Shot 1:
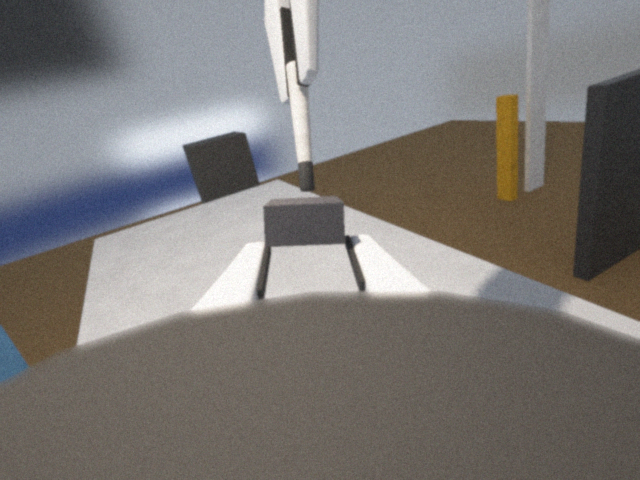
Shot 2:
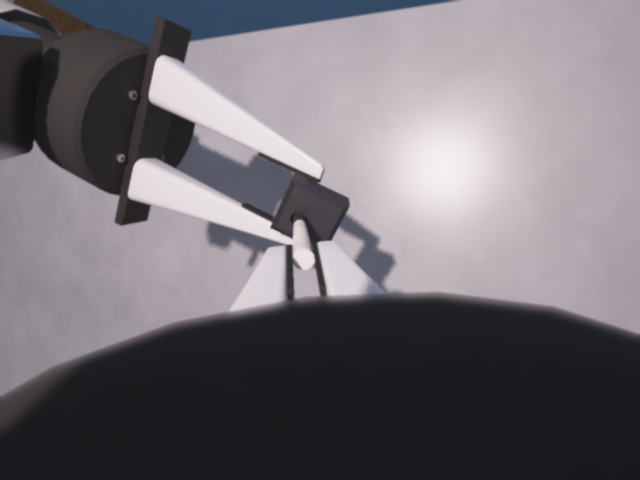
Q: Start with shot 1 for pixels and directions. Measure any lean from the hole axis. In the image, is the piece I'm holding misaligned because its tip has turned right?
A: Yes

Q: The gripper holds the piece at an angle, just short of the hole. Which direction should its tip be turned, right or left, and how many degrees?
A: Left, 3 degrees

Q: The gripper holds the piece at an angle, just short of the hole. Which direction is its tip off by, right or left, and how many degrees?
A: Right, 3 degrees

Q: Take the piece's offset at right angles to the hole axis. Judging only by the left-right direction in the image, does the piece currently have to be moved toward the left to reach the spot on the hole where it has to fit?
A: No

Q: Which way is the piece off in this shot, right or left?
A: It's off to the left.

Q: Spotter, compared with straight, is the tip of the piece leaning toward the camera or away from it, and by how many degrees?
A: Toward the camera, 5°

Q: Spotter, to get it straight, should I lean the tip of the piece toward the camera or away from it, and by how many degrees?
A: Away from the camera, 5°
